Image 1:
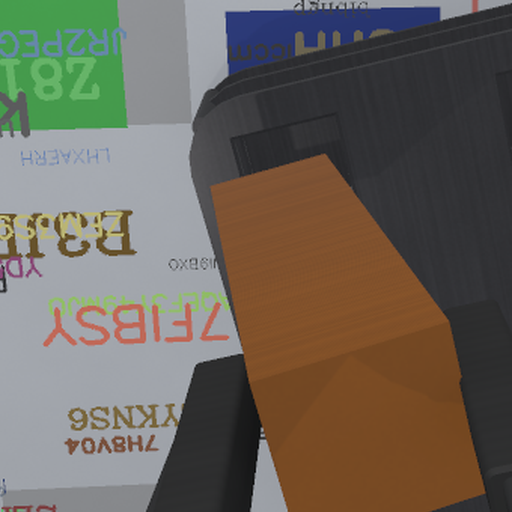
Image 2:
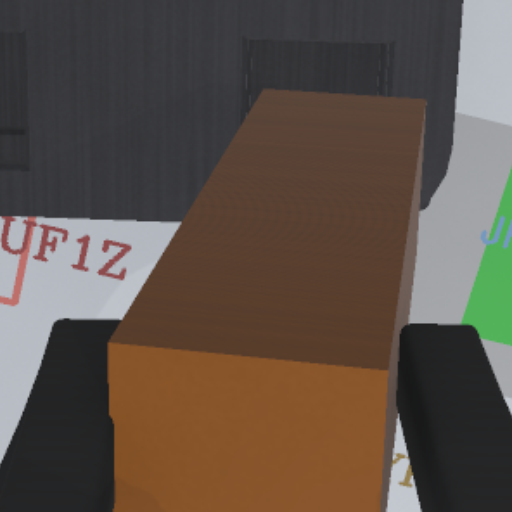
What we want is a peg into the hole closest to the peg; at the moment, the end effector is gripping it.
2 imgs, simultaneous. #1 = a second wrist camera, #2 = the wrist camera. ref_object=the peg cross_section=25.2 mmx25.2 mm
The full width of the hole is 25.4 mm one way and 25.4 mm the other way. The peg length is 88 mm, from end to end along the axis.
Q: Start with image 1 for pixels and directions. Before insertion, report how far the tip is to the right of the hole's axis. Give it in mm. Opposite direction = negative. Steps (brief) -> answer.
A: Tip at [282, 224], hole at [296, 176]
Gap along the axis ≈ 32.8 mm
Pushed straight in, it lands at [282, 180]
Its miss has a component of 14.3 px to the left
Scale that way ≈ 4.03 px/mm
Offset = 14.3 / 4.03 = 3.5 mm
=> -3.5
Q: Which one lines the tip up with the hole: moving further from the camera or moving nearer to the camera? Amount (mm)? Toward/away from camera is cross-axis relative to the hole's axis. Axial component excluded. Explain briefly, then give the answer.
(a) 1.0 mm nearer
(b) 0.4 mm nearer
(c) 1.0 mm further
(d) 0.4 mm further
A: Image 1: tip at [282, 224], hole at [296, 176]
Image 2: tip at [340, 171], hole at [315, 110]
Let g be the gap along the axis, d the offset away from image 1's camera, and s the offset to the right in image 1
s ≈ -3.6 mm
In image 1 it looks 10.0 mm out along the axis: 0.28 g + 0.96 d + 0.03 s = 10.0
In image 2 it looks 9.6 mm out along the axis: 0.29 g - 0.92 d - 0.27 s = 9.6
Solving: g = 32.8 mm, d = 1.0 mm
=> a
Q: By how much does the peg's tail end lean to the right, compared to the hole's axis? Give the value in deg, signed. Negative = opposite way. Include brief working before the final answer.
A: Tip at [282, 224]
50 mm back along its center line: [321, 317]
If it were straight, that would be at [282, 325]
The difference has a component of 39.0 px to the right
At about 6.13 px/mm, that's 39.0 / 6.13 = 6.4 mm
Its tail end leans asin(6.4 / 50) = 7° that way, so its tip points to the left
=> 7
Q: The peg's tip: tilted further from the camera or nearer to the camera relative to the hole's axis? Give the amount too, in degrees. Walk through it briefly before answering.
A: Tip at [282, 224]
50 mm back along its center line: [321, 317]
If it were straight, that would be at [282, 325]
The difference has a component of 6.4 px nearer to the camera
At about 5.6 px/mm, that's 6.4 / 5.6 = 1.1 mm
Its tail end leans asin(1.1 / 50) = 1° that way, so its tip points further from the camera
=> 1° further
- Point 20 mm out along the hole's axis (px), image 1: [298, 201]
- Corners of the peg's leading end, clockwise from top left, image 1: [209, 186], [325, 153], [352, 260], [241, 293]
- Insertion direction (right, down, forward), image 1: [-0.05, -0.29, 0.96]
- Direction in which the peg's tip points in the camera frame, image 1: [-0.18, -0.26, 0.95]
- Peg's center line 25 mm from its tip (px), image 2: [322, 228]
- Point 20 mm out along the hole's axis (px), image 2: [316, 145]
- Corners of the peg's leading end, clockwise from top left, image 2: [263, 88], [426, 99], [416, 251], [260, 238]
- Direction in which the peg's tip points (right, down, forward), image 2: [0.18, -0.28, 0.94]
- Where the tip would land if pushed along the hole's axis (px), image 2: [335, 111]
